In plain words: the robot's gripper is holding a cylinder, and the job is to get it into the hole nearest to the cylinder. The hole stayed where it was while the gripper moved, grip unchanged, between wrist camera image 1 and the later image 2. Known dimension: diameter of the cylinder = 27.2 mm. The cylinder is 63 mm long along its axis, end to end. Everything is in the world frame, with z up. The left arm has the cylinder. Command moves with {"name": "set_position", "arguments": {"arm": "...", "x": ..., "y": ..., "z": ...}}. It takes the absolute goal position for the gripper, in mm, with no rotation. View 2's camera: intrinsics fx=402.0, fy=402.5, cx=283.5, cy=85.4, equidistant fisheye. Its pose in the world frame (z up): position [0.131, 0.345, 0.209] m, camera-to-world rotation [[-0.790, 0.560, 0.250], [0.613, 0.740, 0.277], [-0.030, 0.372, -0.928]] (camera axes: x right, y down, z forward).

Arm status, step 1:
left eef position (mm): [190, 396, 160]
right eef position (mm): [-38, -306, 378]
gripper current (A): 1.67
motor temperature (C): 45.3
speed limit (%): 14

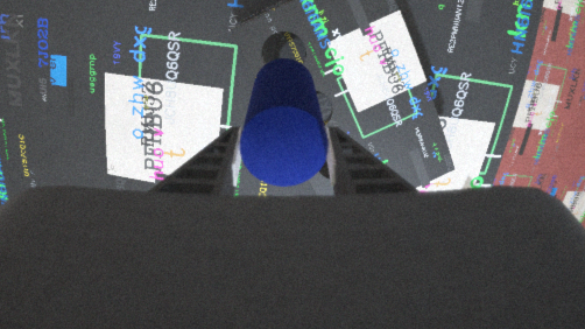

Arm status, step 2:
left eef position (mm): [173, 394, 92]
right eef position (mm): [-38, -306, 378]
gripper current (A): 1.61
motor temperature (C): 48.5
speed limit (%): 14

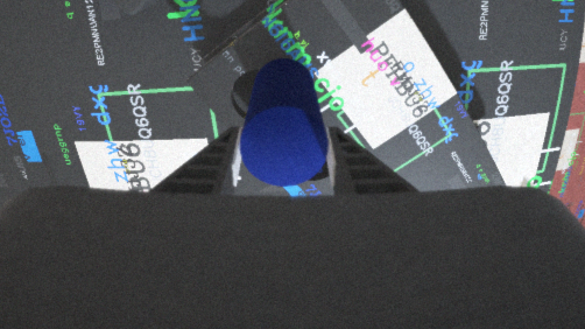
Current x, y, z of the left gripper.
[173, 394, 92]

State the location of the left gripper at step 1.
[190, 396, 160]

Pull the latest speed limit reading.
14%
